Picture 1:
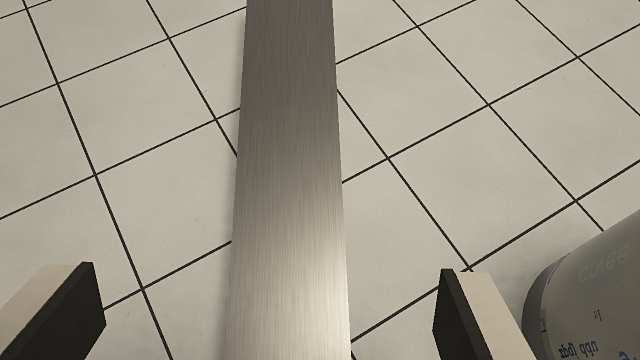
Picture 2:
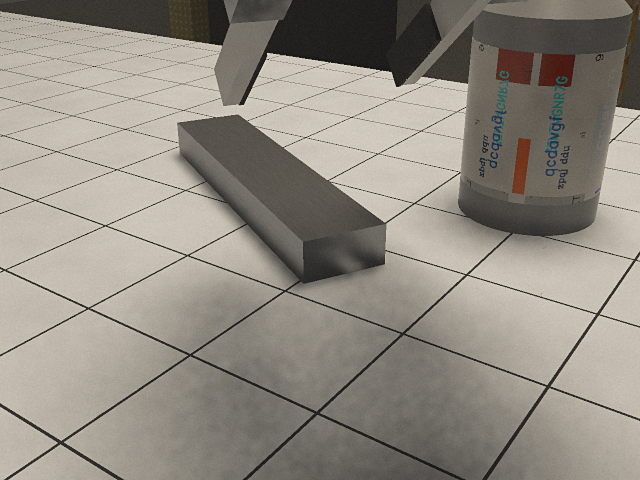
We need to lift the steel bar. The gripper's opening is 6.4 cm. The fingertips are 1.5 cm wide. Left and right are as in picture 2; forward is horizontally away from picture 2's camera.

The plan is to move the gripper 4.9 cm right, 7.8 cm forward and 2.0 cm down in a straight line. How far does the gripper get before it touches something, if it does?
About 4.7 cm
